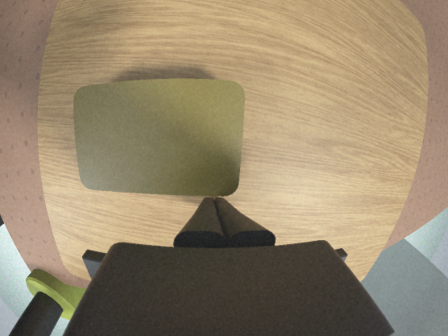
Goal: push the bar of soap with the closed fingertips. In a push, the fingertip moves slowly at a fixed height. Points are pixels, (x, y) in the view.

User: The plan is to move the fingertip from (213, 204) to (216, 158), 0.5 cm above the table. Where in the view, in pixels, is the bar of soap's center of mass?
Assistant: (155, 135)

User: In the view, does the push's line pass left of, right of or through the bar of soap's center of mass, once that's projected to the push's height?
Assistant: Right of it

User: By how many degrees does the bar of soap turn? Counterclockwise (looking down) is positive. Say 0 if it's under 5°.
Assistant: 20
